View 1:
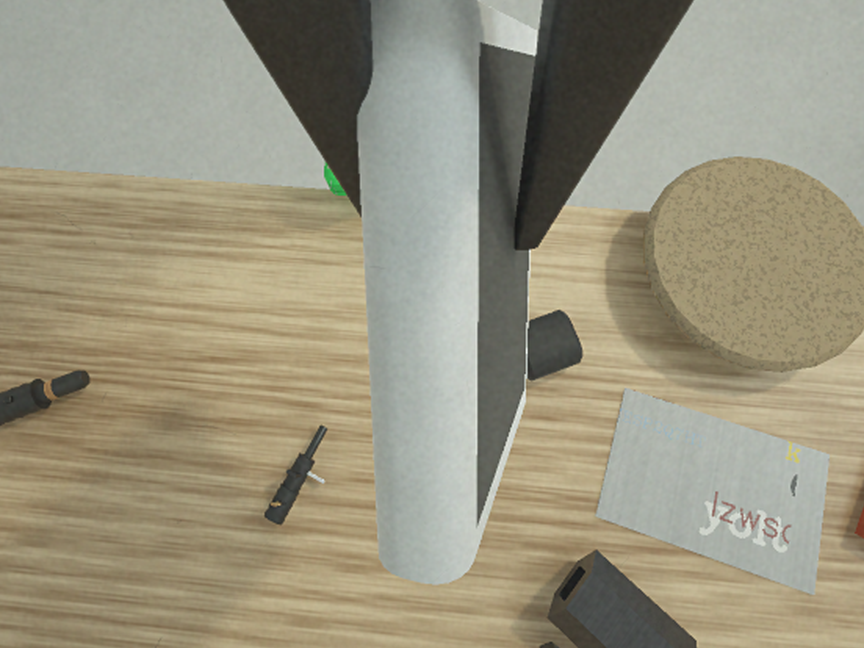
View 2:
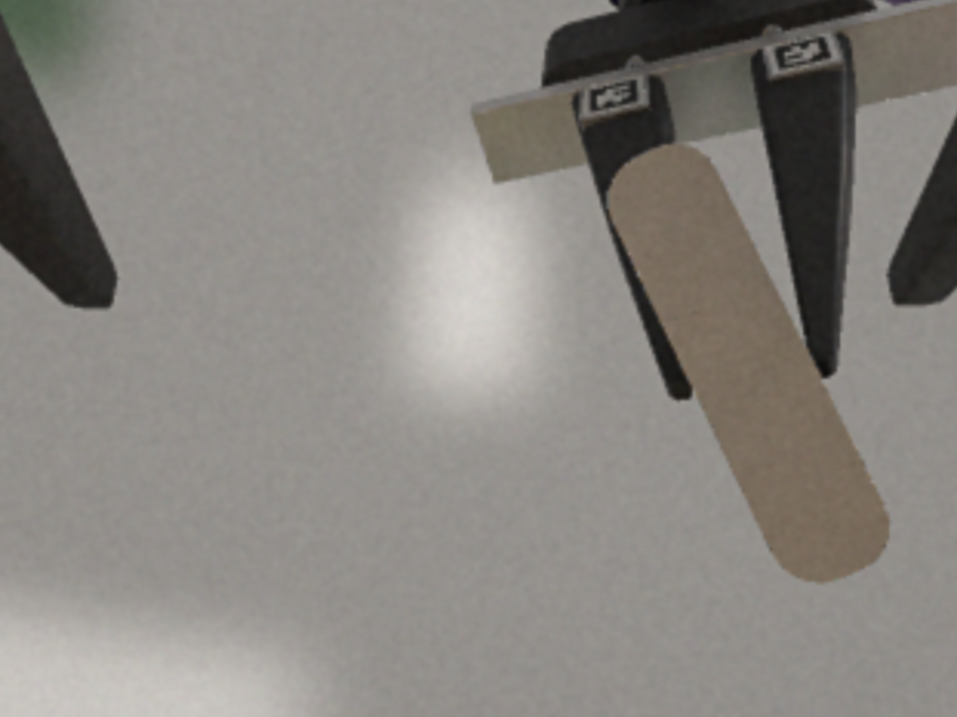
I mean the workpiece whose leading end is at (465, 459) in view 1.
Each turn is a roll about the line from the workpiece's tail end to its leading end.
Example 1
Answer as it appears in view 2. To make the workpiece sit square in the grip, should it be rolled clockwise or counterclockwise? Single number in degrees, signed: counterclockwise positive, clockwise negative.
-16
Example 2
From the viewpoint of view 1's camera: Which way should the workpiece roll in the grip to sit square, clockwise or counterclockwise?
Counterclockwise
